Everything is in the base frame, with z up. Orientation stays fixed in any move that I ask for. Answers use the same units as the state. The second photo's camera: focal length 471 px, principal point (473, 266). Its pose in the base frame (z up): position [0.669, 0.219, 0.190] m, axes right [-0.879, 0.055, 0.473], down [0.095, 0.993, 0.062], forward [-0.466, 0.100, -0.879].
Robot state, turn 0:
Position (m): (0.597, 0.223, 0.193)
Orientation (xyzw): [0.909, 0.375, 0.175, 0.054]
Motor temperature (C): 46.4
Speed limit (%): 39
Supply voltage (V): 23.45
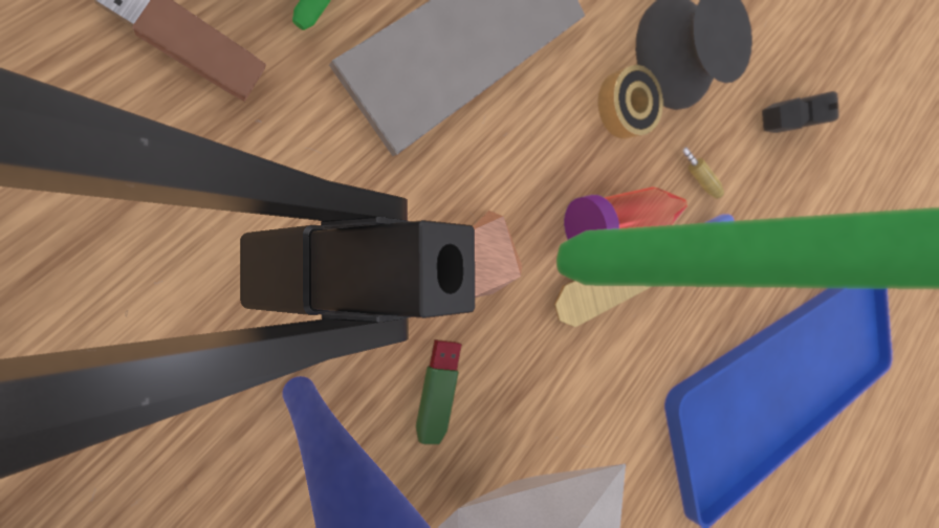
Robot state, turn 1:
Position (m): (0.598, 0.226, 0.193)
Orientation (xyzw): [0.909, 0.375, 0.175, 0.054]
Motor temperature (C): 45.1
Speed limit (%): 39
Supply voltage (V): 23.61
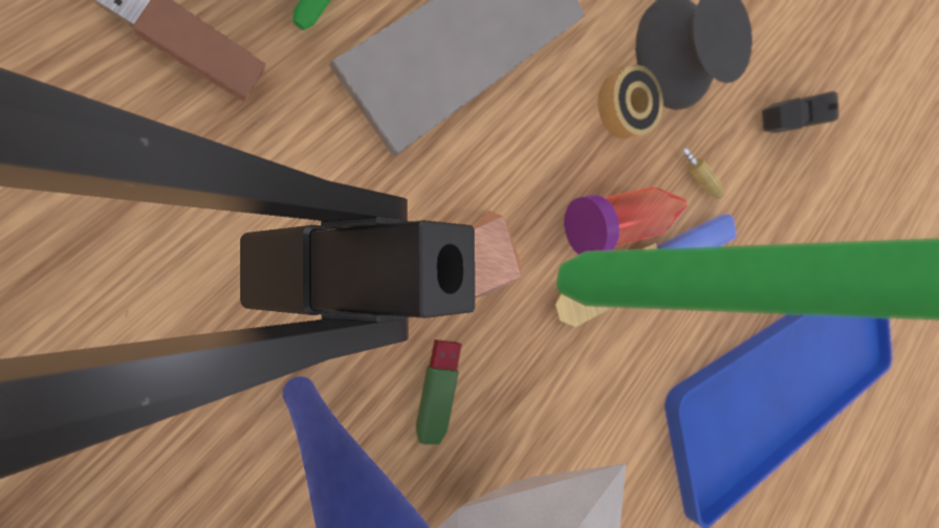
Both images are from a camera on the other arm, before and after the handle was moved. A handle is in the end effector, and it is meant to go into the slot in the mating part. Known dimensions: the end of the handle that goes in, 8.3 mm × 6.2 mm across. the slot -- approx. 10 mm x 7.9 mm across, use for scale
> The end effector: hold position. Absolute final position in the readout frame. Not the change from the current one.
(0.598, 0.226, 0.193)
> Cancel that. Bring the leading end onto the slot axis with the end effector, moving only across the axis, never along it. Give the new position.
(0.594, 0.225, 0.191)
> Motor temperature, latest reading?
45.1 C
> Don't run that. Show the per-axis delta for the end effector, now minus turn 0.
(0.001, 0.003, 0.000)
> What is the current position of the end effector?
(0.598, 0.226, 0.193)
